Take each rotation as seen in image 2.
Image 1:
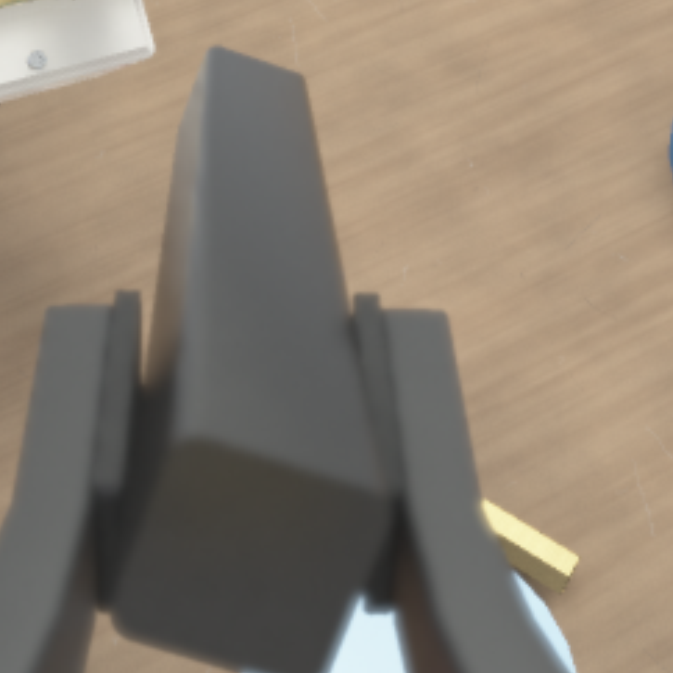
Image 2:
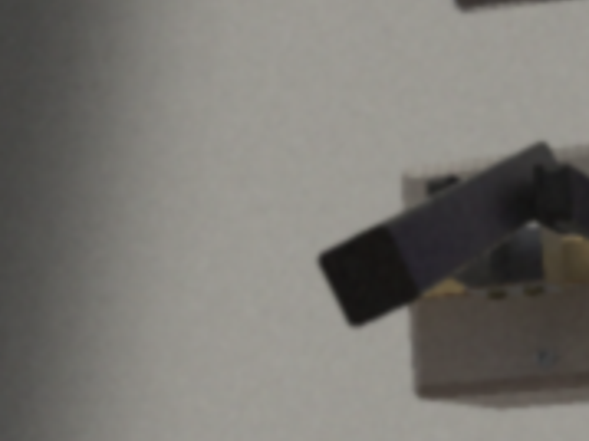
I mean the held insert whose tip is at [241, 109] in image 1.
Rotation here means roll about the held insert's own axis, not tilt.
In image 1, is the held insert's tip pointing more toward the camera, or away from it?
away

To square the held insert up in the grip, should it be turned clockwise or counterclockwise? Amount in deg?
18 degrees clockwise

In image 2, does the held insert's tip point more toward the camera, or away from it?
toward
